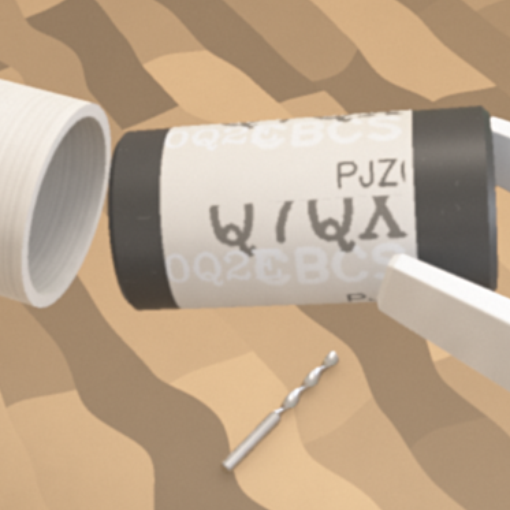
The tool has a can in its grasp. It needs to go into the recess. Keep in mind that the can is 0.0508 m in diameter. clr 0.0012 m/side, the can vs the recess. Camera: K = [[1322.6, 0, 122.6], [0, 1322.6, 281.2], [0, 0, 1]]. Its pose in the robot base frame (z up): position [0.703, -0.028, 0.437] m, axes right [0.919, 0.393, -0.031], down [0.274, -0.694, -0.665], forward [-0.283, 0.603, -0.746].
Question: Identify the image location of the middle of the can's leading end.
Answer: (128, 221)
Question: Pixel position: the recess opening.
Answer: (68, 206)
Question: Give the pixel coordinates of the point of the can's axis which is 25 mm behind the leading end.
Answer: (215, 216)
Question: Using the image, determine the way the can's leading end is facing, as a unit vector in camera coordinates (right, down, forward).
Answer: [-0.97, 0.04, 0.24]
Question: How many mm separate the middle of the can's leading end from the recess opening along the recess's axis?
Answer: 18.7 mm
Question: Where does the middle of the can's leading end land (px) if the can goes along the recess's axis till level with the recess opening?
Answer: (68, 204)
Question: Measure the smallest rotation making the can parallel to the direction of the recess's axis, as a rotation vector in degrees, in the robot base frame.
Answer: [0, 10, -16]
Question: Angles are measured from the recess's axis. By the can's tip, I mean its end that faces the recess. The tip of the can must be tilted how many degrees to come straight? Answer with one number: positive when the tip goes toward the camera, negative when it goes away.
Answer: -3°
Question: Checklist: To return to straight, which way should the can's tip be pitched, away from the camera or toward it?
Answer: The tip should be pitched 3° away from the camera.
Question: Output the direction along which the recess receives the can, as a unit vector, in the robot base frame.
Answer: [-1.00, 0.00, 0.00]
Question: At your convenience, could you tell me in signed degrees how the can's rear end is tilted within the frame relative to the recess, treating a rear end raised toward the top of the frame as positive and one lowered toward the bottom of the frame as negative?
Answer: +18°
